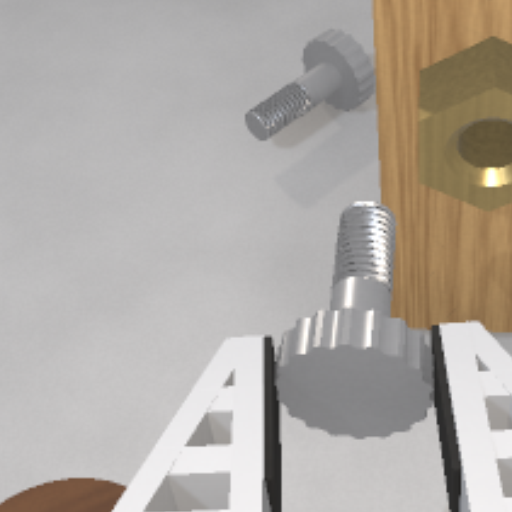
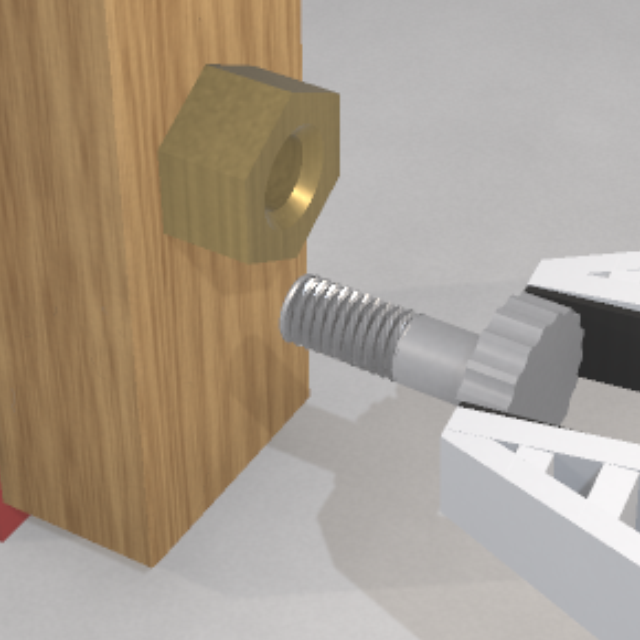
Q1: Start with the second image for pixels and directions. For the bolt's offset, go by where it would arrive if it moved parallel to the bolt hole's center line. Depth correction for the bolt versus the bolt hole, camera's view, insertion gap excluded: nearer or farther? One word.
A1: farther
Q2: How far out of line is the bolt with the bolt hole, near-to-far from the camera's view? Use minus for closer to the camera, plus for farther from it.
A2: -10 mm
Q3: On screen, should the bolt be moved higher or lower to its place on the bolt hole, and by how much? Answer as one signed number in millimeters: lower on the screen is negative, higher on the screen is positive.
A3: +13 mm
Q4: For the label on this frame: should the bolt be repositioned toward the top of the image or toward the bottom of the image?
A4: Top
